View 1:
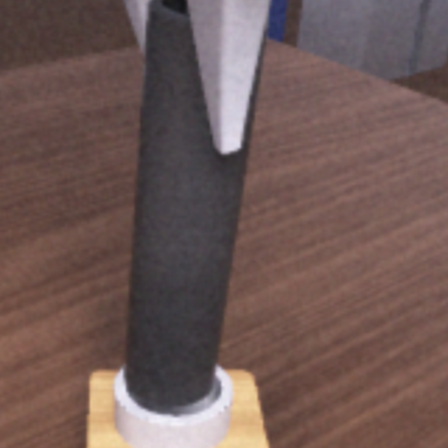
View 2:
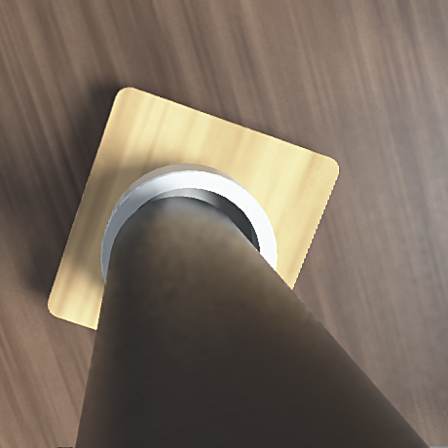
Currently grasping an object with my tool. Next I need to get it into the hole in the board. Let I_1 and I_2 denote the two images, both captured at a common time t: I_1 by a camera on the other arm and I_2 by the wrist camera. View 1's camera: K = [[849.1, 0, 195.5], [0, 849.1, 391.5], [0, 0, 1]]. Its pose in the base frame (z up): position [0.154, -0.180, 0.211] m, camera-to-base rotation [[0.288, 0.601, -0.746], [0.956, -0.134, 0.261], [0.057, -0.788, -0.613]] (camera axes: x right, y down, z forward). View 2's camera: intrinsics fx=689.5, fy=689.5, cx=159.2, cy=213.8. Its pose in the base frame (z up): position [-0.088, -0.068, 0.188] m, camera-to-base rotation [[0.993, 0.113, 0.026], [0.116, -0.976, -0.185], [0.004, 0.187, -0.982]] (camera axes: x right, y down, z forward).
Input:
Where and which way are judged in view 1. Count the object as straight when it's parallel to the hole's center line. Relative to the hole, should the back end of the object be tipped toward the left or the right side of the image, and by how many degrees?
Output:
Toward the left side, 3 degrees
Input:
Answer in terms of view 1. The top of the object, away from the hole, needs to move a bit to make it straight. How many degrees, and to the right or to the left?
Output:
3° to the left
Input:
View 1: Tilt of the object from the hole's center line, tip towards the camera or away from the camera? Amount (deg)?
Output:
1 deg away
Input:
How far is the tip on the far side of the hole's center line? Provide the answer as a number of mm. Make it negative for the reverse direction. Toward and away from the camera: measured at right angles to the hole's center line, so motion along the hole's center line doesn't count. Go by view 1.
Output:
2.0
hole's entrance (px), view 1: [173, 385]
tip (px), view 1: [169, 377]
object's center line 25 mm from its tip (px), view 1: [175, 319]
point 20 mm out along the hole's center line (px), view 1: [176, 339]
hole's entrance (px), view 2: [188, 258]
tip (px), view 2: [178, 264]
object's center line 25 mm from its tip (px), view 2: [186, 291]
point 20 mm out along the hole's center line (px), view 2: [193, 282]
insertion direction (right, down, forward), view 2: [0.00, -0.19, 0.98]
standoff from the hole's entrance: 2.2 mm
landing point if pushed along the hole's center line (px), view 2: [178, 262]
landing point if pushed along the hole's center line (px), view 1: [168, 382]
